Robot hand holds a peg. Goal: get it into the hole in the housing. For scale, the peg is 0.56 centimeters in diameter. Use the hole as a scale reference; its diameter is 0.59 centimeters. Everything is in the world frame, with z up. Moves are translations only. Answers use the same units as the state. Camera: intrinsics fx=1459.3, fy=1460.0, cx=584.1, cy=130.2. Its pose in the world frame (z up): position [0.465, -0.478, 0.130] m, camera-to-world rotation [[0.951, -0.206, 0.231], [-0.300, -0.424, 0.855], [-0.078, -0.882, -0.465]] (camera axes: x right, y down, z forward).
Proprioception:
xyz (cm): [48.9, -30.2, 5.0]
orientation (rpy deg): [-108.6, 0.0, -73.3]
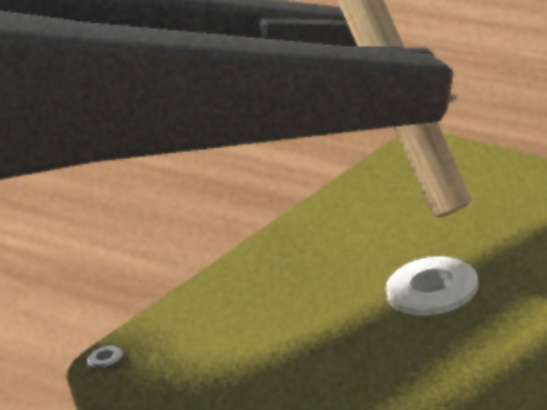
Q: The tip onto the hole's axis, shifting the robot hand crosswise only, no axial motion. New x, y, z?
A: [48.5, -29.9, 5.0]
